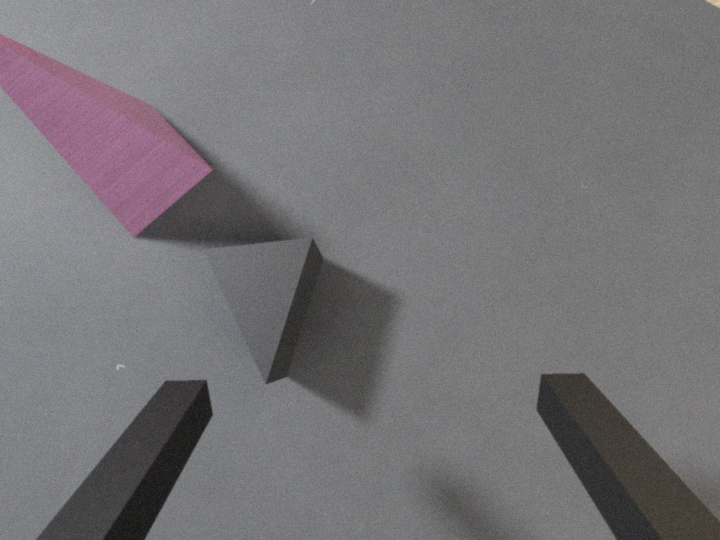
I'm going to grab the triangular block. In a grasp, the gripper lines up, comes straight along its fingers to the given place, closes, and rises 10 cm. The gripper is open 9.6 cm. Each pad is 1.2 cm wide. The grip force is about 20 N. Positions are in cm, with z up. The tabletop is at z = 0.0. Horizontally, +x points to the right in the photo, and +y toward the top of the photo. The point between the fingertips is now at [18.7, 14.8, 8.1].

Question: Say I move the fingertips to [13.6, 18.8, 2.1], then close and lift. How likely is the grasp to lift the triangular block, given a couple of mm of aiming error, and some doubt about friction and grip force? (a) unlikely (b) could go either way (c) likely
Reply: c

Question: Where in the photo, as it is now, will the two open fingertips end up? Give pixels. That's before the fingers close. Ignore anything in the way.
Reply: [159, 292] and [364, 288]

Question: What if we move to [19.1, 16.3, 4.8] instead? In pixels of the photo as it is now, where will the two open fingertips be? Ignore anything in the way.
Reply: [256, 345] and [507, 340]
